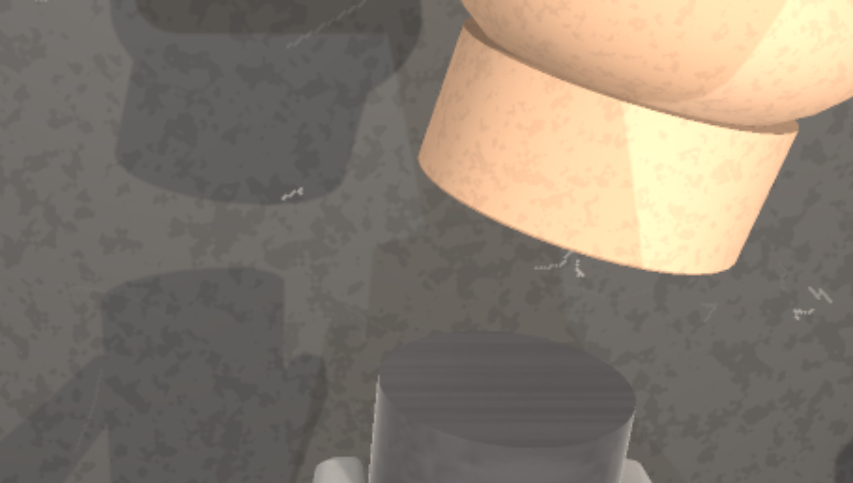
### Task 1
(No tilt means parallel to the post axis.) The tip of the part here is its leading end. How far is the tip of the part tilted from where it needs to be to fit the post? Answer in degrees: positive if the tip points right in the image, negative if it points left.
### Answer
-13°

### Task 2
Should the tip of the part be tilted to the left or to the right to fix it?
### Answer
The tip should be tilted to the right.

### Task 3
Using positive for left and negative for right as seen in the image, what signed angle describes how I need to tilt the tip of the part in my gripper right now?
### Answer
-13°

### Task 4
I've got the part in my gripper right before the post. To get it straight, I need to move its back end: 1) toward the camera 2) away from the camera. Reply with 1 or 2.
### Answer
1

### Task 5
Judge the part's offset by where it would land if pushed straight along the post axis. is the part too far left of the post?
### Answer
no

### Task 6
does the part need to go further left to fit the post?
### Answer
yes

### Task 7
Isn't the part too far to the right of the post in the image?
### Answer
Yes

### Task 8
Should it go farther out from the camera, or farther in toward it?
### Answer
Farther in toward the camera, 3.6 mm.
